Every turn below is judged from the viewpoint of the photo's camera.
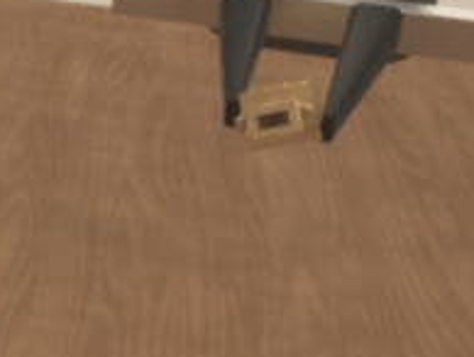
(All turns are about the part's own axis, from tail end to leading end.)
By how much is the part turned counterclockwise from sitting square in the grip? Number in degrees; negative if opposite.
20
